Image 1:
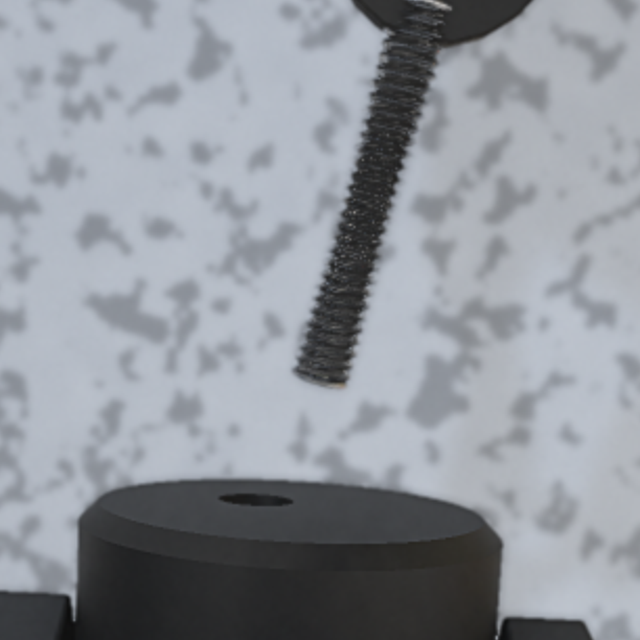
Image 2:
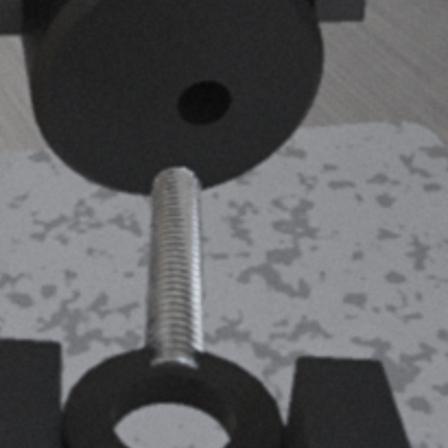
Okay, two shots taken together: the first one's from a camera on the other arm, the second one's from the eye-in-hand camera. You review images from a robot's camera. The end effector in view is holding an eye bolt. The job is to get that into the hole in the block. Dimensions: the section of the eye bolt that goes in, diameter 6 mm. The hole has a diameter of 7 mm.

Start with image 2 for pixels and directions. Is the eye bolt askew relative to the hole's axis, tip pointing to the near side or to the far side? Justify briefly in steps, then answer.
Tip at (176, 187)
30 mm back along its center line: (173, 349)
If it were straight, that would be at (233, 378)
The difference has a component of 38.2 px to the near side
At about 6.47 px/mm, that's 38.2 / 6.47 = 5.9 mm
Its tail end leans asin(5.9 / 30) = 11° that way, so its tip points to the far side
Final answer: far side
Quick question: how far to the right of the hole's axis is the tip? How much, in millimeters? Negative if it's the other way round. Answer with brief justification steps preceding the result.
Tip at (176, 187), hole at (204, 103)
Gap along the axis ≈ 11.0 mm
Pushed straight in, it lands at (160, 132)
Its miss has a component of 50.8 px left
Scale that way ≈ 7.85 px/mm
Offset = 50.8 / 7.85 = 6.5 mm
Final answer: -6.5
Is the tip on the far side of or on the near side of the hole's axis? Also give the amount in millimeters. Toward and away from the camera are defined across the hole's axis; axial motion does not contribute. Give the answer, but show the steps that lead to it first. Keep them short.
Image 2: tip at (176, 187), hole at (204, 103)
Image 1: tip at (318, 381), hole at (256, 499)
Let g be the gap along the axis, d the offset away from image 2's camera, and s the offset to the right in image 2
s ≈ -6.5 mm
In image 2 it looks 8.3 mm out along the axis: 0.62 g + 0.79 d + 0.03 s = 8.3
In image 1 it looks 11.5 mm out along the axis: 0.99 g + 0.15 d - 0.05 s = 11.5
Solving: g = 11.0 mm, d = 2.1 mm
Final answer: far side, 2.1 mm
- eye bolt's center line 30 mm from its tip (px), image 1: (409, 57)
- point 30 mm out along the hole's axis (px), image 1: (271, 167)
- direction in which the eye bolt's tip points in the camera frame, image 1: [-0.25, 0.94, 0.23]
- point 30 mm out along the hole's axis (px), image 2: (263, 267)
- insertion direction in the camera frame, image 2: [-0.17, -0.64, 0.75]
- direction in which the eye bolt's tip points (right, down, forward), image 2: [0.03, -0.53, 0.85]
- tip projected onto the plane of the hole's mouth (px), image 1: (312, 495)
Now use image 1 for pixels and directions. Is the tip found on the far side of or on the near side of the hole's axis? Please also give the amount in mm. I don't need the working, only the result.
far side, 4.3 mm
